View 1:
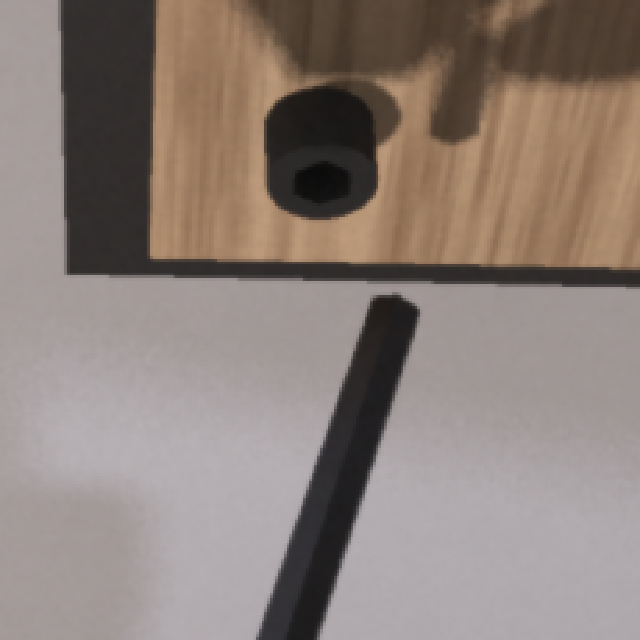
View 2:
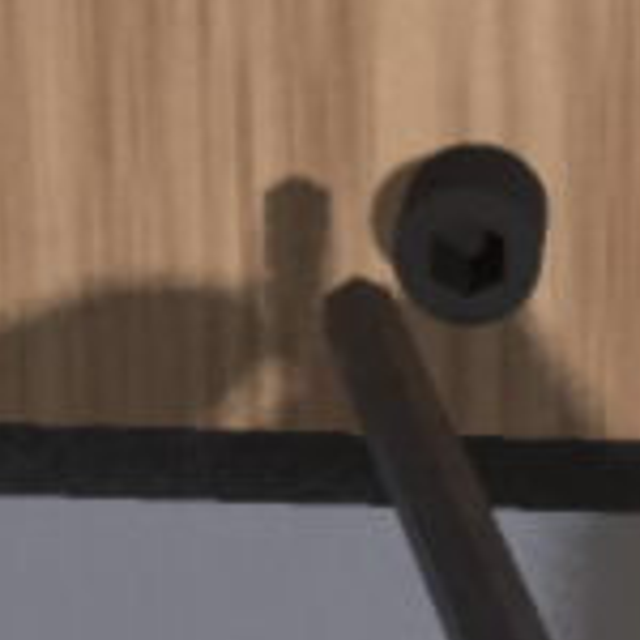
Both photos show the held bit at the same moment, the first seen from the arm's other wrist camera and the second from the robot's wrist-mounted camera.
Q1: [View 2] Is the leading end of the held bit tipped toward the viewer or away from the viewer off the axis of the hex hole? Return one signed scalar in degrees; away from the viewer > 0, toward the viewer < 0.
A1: +5
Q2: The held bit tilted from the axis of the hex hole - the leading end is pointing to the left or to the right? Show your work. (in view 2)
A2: Leading end at [355, 307]
20 mm back along its center line: [451, 529]
If it were straight, that would be at [293, 544]
The difference has a component of 150.5 px to the right
At about 24.7 px/mm, that's 150.5 / 24.7 = 6.1 mm
Its rear end leans asin(6.1 / 20) = 18° that way, so its leading end points to the left
Final answer: Left
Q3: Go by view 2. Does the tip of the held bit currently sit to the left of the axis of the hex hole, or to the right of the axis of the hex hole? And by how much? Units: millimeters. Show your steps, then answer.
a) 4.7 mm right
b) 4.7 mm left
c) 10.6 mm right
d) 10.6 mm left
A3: Leading end at [355, 307], hex hole at [467, 257]
Gap along the axis ≈ 9.1 mm
Pushed straight in, it lands at [378, 220]
Its miss has a component of 94.8 px to the left
Scale that way ≈ 20.06 px/mm
Offset = 94.8 / 20.06 = 4.7 mm
Final answer: b
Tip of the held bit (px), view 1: [395, 308]
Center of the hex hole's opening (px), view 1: [322, 183]
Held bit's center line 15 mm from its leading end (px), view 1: [334, 496]
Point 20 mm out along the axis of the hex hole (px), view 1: [339, 429]
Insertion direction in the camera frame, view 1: [0.03, -0.73, 0.69]
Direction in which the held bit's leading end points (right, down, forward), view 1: [0.35, -0.69, 0.63]
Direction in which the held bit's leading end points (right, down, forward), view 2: [-0.28, -0.23, 0.93]
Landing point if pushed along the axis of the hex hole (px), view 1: [385, 203]
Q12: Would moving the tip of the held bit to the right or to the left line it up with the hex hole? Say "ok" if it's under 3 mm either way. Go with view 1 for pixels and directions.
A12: Left
